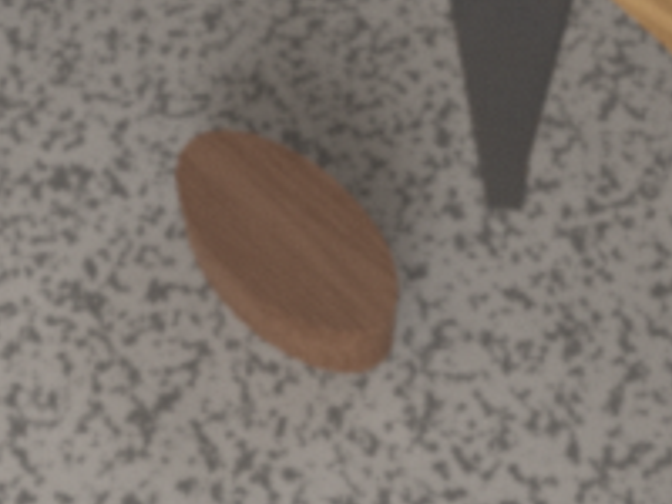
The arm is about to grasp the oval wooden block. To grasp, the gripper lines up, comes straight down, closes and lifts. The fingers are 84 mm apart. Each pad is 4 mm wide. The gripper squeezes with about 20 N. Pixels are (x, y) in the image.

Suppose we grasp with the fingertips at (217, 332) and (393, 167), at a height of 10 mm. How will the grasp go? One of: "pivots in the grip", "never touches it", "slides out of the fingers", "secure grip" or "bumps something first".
secure grip
